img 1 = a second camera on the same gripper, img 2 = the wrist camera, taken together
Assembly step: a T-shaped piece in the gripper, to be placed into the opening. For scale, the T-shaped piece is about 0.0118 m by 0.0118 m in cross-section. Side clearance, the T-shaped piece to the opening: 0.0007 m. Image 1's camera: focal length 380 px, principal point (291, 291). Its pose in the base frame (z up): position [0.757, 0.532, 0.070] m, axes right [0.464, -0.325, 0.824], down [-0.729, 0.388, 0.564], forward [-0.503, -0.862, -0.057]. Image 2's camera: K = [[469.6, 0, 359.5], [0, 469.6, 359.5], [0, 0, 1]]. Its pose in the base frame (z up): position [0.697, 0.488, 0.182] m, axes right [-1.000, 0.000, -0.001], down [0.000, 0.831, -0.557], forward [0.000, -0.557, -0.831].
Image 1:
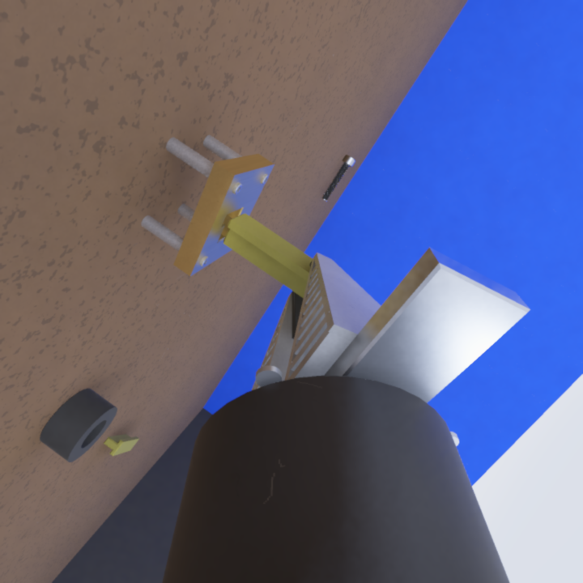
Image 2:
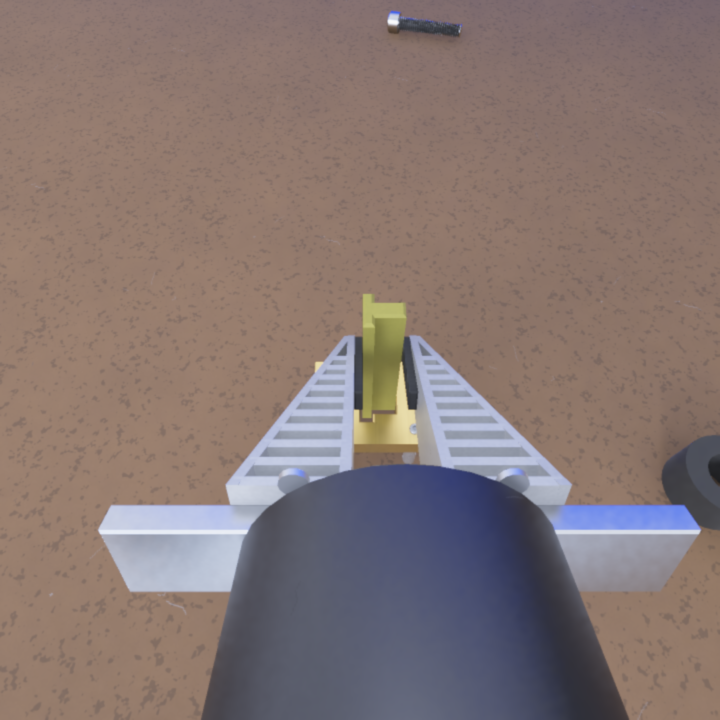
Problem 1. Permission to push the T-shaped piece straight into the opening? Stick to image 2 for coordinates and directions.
Yes. It's lined up and straight, so push it straight in.
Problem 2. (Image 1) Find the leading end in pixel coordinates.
(230, 228)
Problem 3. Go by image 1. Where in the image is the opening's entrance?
(228, 226)
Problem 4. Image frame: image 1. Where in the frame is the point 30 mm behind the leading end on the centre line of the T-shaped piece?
(295, 272)
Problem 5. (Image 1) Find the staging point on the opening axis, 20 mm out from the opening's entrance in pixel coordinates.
(271, 255)
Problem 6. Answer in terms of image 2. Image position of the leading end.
(378, 404)
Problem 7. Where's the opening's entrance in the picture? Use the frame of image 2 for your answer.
(378, 405)
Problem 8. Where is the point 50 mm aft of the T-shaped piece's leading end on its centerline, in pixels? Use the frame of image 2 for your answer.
(383, 319)
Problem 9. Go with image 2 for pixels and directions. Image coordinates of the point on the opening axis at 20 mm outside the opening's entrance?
(380, 376)
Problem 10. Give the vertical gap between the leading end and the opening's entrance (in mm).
1 mm
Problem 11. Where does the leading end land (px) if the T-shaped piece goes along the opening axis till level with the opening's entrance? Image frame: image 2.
(378, 406)
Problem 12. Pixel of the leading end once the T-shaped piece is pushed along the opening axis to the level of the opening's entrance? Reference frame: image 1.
(228, 226)
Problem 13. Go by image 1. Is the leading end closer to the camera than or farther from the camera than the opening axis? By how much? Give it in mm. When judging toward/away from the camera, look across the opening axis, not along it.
0 mm
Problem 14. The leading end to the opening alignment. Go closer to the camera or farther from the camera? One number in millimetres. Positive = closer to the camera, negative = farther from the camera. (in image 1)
0
